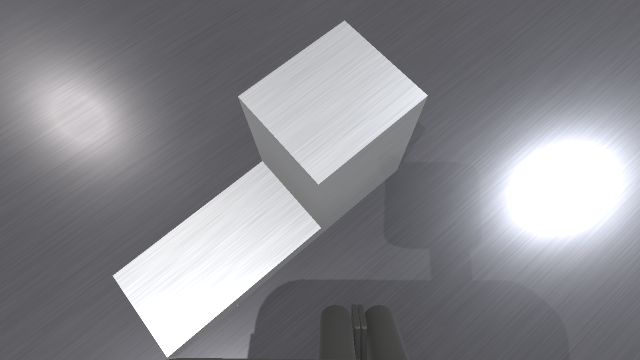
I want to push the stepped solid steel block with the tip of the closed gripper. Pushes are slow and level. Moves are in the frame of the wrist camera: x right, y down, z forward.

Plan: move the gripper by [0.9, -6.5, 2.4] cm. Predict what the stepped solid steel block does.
It slides, and turns counterclockwise by about 20° (seen from above).
